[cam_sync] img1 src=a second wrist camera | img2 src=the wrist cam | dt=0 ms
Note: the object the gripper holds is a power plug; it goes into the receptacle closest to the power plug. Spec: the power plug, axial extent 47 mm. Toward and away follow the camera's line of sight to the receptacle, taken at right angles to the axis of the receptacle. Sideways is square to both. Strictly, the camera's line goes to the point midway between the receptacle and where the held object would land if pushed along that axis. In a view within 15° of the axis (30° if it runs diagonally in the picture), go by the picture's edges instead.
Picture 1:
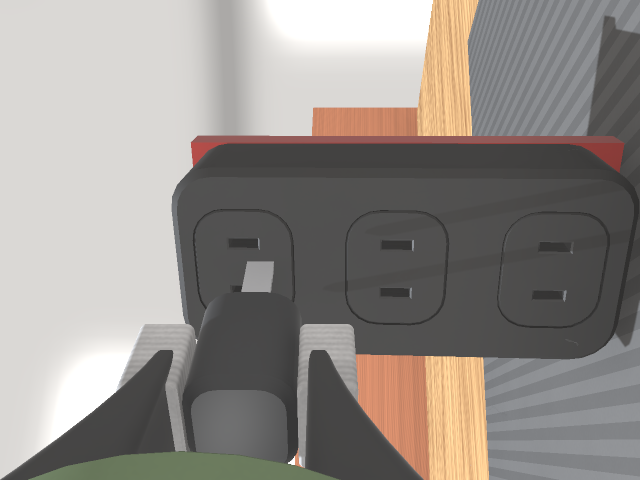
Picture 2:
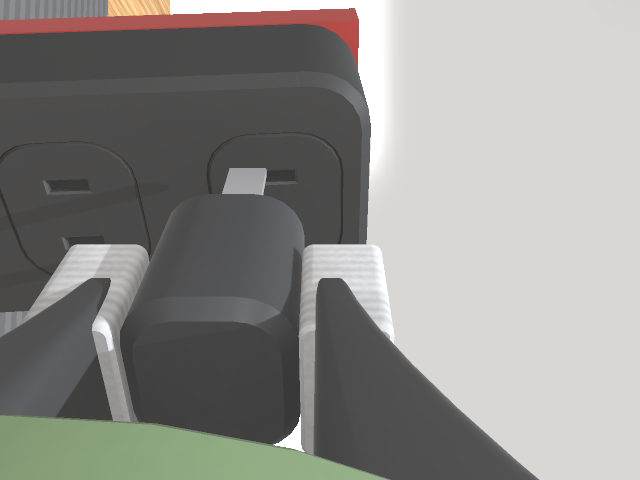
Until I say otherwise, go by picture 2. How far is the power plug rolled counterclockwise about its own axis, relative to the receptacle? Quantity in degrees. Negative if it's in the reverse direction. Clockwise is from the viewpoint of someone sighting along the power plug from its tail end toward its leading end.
-1

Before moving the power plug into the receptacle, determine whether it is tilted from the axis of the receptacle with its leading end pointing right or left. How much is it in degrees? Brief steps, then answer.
Leading end at (250, 203)
30 mm back along its center line: (229, 304)
If it were straight, that would be at (245, 323)
The difference has a component of 15.3 px left
At about 7.22 px/mm, that's 15.3 / 7.22 = 2.1 mm
Its tail end leans asin(2.1 / 30) = 4° that way, so its leading end points right
Answer: 4° right

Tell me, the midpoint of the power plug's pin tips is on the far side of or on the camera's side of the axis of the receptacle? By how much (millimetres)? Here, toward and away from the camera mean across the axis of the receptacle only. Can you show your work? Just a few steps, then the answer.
Picture 2: leading end at (250, 203), receptacle at (277, 206)
Picture 1: leading end at (262, 285), receptacle at (244, 267)
Let g be the gap along the axis, d the offset away from picture 2's camera, and s the offset to the right in picture 2
s ≈ -4.9 mm
In picture 2 it looks -0.5 mm out along the axis: 0.57 g + 0.82 d + 0.03 s = -0.5
In picture 1 it looks 2.5 mm out along the axis: 0.46 g - 0.84 d + 0.29 s = 2.5
Solving: g = 3.4 mm, d = -2.8 mm
Answer: 2.8 mm to the camera's side

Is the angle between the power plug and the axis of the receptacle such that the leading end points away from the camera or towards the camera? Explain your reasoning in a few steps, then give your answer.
If it were straight, the power plug would be seen about 35° from end-on
It's seen about 28° from end-on
Its tail end leans 35 - 28 = 7° towards the camera, so its leading end points away from the camera
Answer: Away
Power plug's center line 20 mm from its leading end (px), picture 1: (254, 337)
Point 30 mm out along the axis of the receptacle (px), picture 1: (218, 331)
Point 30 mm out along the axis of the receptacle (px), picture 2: (279, 321)
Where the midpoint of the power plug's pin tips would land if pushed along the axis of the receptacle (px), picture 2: (250, 193)
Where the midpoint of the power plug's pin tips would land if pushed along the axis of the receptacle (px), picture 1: (264, 279)
